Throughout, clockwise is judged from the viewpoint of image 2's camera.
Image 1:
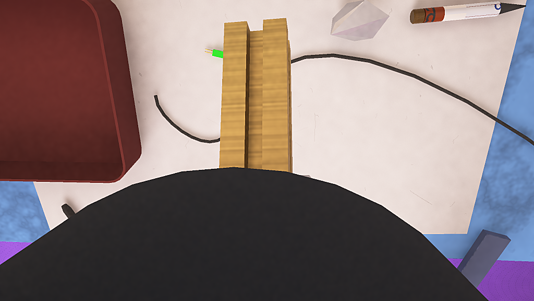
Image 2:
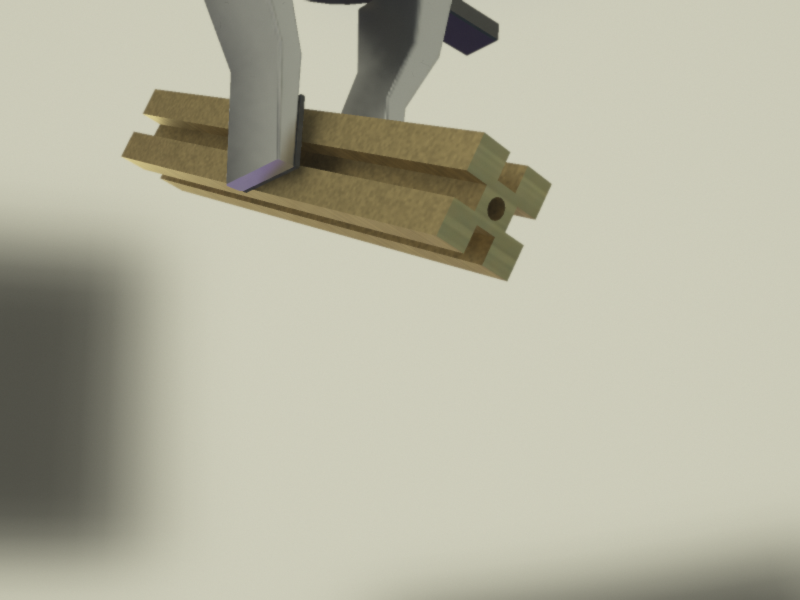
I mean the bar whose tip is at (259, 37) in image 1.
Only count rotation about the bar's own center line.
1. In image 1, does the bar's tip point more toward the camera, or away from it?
away
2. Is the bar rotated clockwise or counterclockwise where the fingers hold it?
clockwise
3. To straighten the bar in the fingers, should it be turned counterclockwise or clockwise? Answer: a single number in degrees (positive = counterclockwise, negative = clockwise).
7
